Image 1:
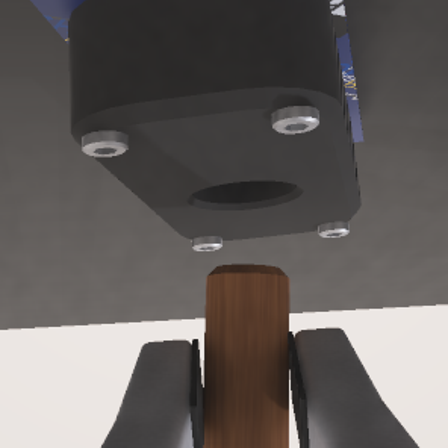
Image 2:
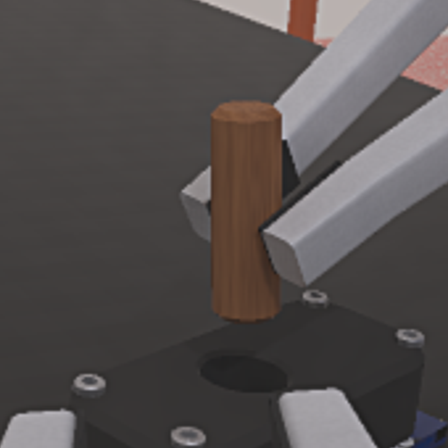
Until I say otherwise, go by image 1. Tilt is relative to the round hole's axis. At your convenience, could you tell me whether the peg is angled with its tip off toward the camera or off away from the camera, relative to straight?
Toward
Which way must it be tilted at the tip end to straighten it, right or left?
left
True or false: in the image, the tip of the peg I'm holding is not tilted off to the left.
True
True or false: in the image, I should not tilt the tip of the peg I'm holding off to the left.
False
